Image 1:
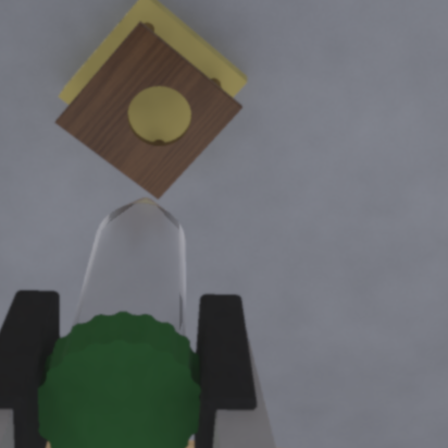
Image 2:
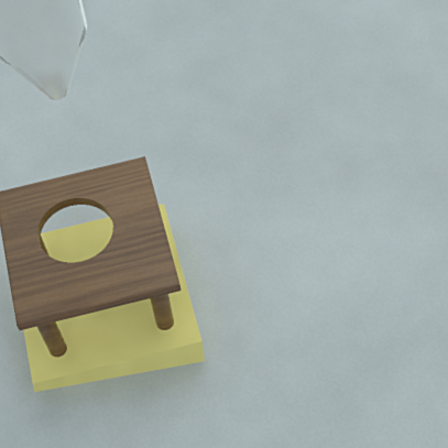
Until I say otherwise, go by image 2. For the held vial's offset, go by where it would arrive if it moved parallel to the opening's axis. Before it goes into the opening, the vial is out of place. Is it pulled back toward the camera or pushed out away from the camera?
Pushed out
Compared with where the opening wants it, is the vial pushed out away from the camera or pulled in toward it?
Pushed out
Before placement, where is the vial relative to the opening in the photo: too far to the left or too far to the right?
It's too far to the right.
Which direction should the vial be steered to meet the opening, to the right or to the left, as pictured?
It should be steered to the left.
